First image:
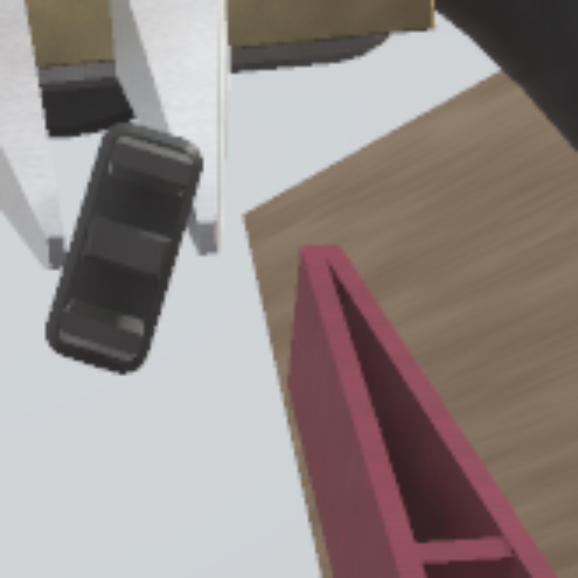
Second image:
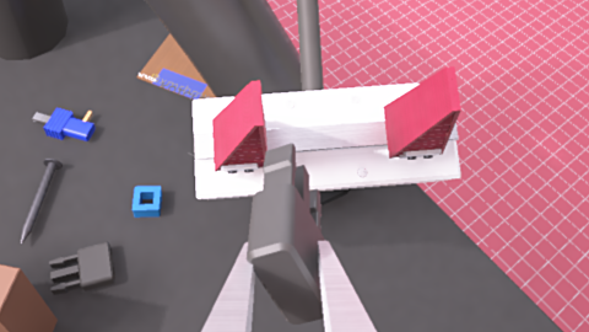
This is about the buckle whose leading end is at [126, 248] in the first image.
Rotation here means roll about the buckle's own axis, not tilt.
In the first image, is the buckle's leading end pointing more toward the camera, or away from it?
toward

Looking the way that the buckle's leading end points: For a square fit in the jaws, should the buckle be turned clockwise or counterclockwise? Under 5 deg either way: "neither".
clockwise

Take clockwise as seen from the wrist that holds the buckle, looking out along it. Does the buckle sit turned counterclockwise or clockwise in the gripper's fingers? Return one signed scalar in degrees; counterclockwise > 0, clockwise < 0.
+23
